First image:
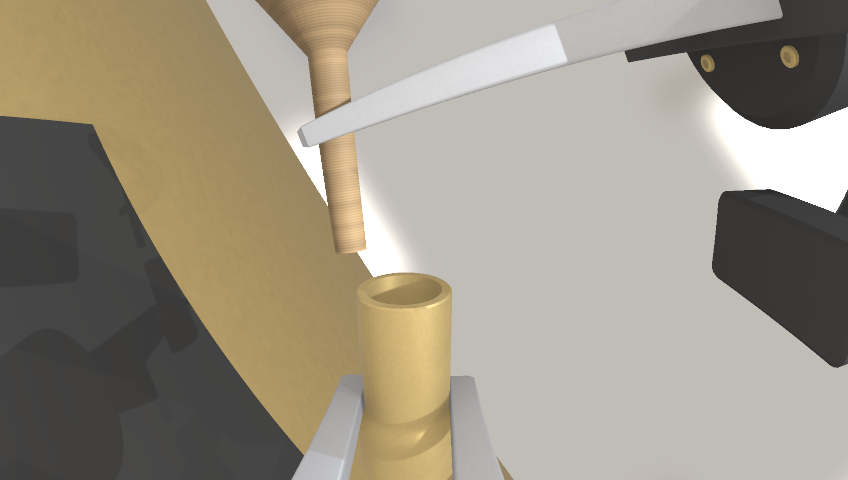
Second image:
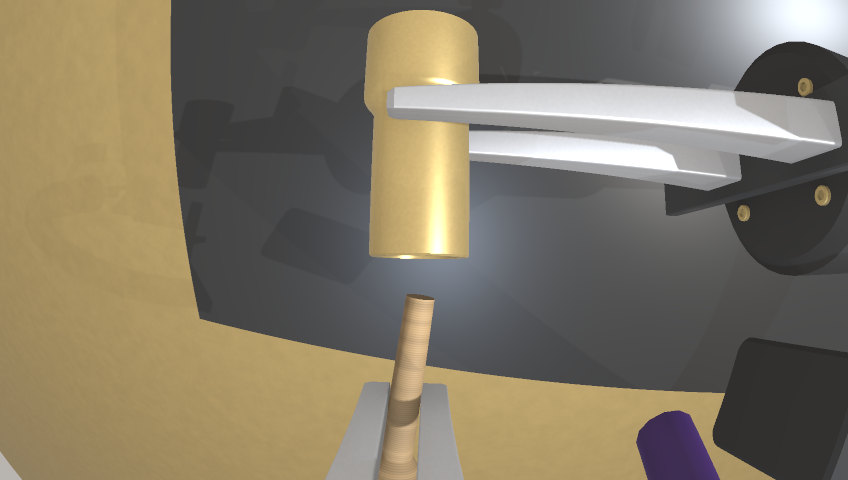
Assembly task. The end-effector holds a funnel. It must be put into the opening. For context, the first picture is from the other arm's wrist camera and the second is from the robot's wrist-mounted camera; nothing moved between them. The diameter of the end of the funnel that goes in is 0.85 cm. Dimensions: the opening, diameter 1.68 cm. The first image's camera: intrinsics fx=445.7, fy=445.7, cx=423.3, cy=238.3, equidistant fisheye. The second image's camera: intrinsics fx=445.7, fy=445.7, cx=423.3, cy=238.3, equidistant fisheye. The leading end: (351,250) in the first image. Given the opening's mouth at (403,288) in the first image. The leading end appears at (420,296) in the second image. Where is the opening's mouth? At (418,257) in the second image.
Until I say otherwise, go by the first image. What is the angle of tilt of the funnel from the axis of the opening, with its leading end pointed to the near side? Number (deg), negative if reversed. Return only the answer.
+8.5

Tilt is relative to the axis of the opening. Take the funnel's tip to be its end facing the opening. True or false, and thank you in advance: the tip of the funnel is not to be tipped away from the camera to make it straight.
False

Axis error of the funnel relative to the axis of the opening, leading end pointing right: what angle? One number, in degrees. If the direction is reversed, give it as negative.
+5.5

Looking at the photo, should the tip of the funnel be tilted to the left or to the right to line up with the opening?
To the left.

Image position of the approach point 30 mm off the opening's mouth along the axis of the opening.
(401,150)

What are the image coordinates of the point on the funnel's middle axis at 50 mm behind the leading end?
(324,23)

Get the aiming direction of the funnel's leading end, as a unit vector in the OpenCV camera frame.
[0.12, 0.98, 0.15]

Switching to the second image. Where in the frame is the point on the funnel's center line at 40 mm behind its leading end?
(397,446)

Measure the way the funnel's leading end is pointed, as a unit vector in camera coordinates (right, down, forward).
[0.15, -0.99, -0.04]

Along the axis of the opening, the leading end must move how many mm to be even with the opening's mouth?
8.9 mm

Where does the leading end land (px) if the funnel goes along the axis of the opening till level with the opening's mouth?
(421,259)

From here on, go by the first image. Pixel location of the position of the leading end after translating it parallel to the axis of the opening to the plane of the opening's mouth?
(353,288)
